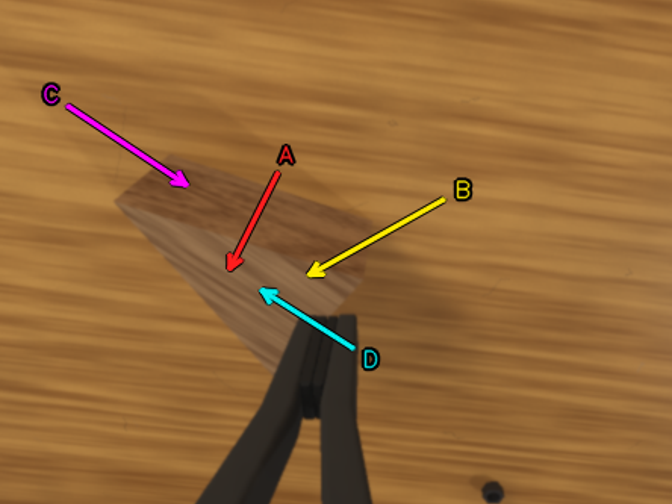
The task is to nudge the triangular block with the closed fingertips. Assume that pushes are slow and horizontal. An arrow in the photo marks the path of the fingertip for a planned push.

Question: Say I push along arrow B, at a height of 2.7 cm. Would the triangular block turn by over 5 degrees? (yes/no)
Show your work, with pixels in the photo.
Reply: The push goes from [443, 199] to [309, 274].
In the photo, it goes mostly left.
The center of mass is at [269, 257]. Projected to the push's height, it's at [265, 264].
The push's line passes below the center of mass.
Pushing left, below the center of mass, turns it clockwise.
Answer: yes
